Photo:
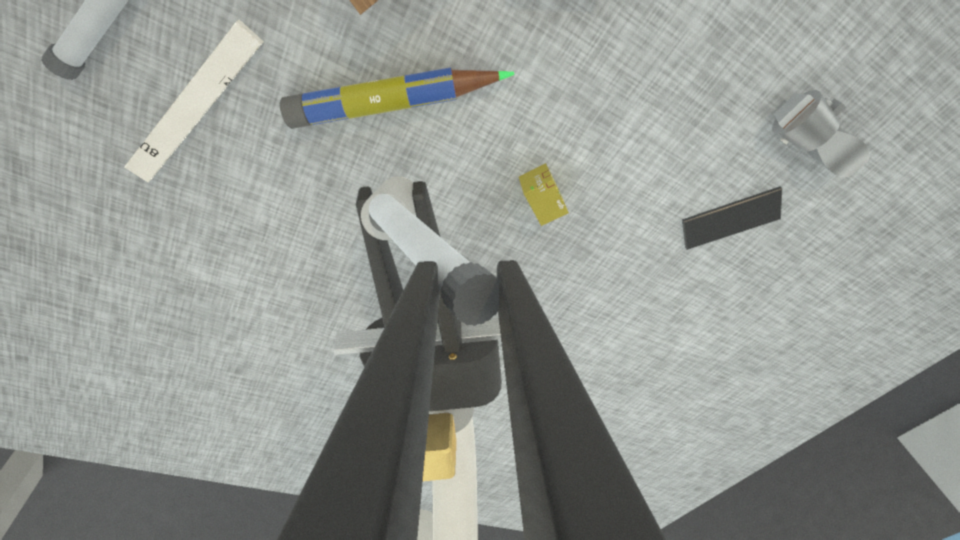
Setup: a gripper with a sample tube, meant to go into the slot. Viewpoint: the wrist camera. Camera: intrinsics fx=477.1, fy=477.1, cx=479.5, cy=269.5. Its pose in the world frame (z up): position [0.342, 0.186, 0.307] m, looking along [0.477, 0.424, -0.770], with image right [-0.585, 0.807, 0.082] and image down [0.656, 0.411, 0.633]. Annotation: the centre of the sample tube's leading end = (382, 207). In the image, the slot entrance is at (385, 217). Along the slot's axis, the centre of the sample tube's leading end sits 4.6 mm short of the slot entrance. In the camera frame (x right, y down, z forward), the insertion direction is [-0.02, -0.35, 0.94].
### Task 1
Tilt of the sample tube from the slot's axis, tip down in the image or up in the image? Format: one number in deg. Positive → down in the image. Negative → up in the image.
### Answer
-3

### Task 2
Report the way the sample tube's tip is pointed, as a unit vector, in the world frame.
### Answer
[0.40, -0.16, -0.90]

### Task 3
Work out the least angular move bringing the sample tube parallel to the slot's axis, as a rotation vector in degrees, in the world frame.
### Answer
[22, 11, 8]

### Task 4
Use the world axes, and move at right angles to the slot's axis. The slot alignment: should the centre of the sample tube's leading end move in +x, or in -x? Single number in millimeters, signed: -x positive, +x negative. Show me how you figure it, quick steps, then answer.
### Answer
Move right ≈ 0.0 mm, along [-0.58, 0.81, 0.06]
Move down in the image ≈ 5.7 mm, along [0.78, 0.53, 0.32]
x: 0.0 × -0.58 + 5.7 × 0.78 = 4.4 mm
Final answer: -4.4

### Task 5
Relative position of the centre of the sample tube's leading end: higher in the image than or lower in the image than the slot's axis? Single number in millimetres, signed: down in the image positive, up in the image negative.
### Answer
-5.7

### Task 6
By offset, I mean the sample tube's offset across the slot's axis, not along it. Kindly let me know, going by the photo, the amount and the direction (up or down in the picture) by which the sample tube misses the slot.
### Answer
Up, 5.7 mm

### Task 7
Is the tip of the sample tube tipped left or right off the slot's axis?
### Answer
left

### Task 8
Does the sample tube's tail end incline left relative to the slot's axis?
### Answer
no

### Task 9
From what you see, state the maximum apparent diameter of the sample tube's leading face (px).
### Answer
26

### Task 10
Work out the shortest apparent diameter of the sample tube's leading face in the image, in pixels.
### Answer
25

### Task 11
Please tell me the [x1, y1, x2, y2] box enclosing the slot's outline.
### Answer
[369, 201, 401, 232]

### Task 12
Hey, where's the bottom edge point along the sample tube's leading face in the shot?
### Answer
(383, 220)

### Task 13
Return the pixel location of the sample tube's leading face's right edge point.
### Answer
(395, 206)

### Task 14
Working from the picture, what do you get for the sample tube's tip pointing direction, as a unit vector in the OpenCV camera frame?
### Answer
[-0.44, -0.37, 0.82]

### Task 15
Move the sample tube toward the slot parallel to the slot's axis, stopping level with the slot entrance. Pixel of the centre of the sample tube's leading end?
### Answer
(384, 205)
